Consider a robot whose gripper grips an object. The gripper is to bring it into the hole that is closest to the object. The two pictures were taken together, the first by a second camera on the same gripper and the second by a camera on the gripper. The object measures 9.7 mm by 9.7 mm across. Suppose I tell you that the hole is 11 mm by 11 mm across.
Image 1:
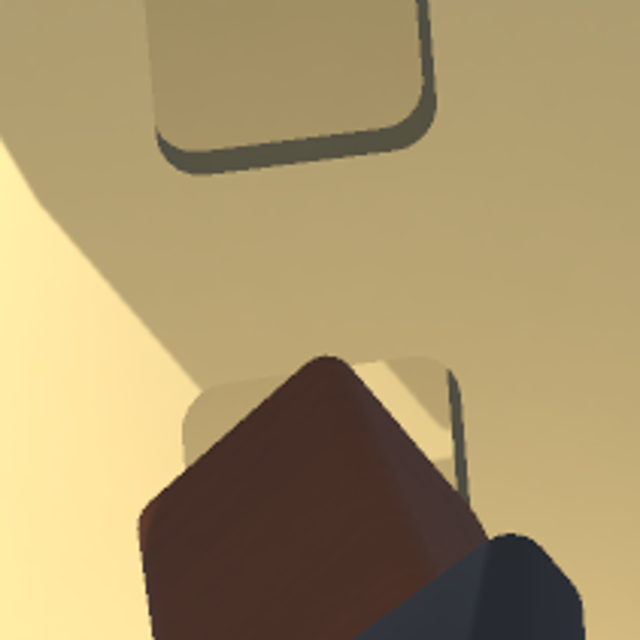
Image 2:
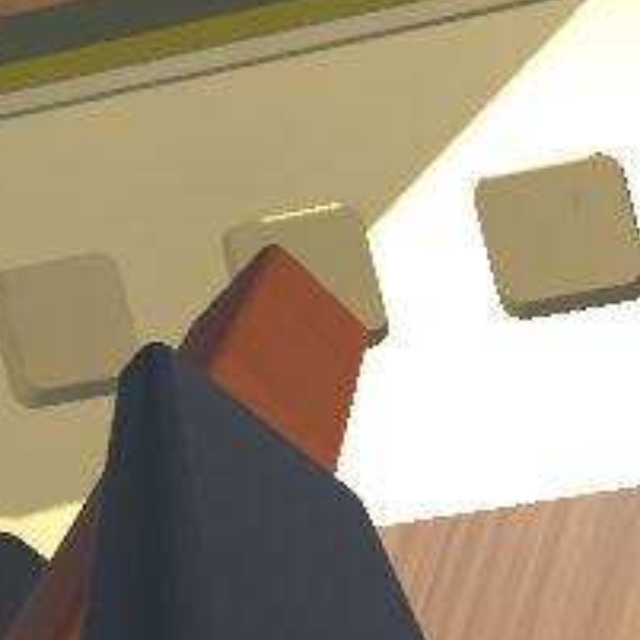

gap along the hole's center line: 0.0054 m
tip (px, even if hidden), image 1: (309, 523)
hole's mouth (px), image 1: (330, 508)

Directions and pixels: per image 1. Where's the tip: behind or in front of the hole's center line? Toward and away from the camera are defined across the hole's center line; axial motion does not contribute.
in front

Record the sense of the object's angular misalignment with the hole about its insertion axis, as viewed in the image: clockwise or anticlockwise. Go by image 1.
anticlockwise

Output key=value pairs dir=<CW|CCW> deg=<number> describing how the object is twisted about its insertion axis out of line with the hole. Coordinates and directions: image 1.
dir=CCW deg=34
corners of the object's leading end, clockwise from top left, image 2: (274, 248), (362, 332), (284, 413), (198, 329)
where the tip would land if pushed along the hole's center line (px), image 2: (288, 305)
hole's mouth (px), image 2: (304, 285)
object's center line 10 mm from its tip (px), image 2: (257, 384)
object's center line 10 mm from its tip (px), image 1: (342, 625)
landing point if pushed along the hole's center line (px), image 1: (295, 472)
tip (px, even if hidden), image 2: (279, 330)

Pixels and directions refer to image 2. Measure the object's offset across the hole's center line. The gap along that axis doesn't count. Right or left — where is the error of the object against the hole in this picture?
Left

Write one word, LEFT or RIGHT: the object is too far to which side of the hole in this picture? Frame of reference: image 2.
LEFT
